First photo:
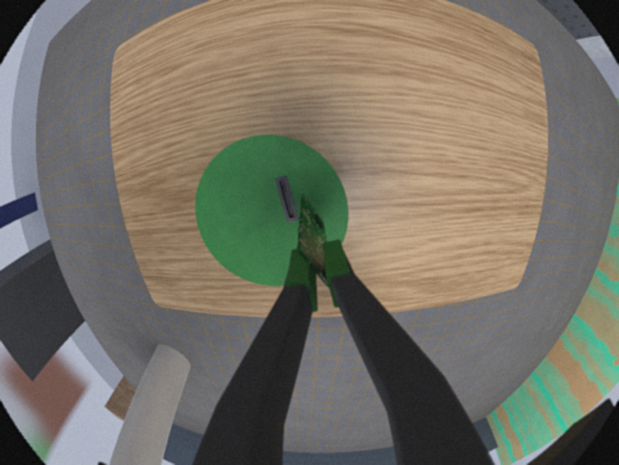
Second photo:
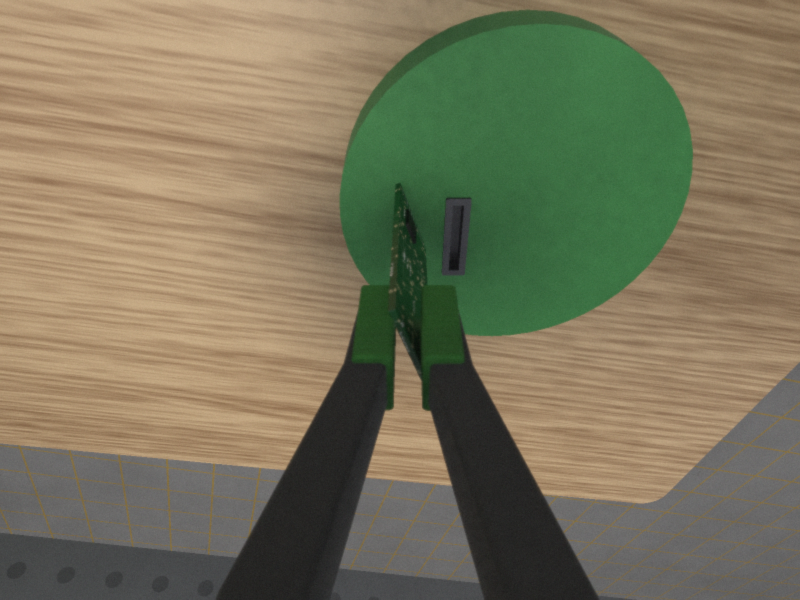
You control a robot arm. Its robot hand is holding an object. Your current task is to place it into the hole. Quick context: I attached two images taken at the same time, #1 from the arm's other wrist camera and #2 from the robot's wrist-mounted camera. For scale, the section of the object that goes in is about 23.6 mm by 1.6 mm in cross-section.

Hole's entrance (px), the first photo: (286,199)
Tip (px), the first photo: (312,208)
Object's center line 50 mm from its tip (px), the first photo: (315,249)
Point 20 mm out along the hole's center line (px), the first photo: (281,207)
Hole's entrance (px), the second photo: (456,239)
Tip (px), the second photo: (411,216)
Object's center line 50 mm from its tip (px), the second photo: (411,308)
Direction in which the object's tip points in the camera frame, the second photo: [0.02, -0.57, 0.82]
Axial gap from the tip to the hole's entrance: 1.3 mm
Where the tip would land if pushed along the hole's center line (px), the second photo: (411,214)
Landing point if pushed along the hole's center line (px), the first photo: (313,208)
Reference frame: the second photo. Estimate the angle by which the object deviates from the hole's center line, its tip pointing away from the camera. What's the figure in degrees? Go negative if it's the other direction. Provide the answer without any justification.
+6
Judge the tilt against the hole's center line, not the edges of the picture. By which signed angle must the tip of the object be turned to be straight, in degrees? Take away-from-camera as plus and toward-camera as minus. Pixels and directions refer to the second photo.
-6°
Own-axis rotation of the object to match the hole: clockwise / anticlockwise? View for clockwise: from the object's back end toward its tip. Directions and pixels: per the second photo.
Clockwise
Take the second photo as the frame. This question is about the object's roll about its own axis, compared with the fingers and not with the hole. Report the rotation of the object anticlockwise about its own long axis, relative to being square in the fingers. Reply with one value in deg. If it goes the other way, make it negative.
+20
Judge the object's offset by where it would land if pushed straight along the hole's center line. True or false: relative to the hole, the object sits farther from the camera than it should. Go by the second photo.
False
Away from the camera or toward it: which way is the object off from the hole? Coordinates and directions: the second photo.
toward
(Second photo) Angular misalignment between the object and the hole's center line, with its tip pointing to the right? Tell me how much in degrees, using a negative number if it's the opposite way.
0
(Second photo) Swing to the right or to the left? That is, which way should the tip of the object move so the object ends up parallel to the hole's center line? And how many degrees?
0 degrees
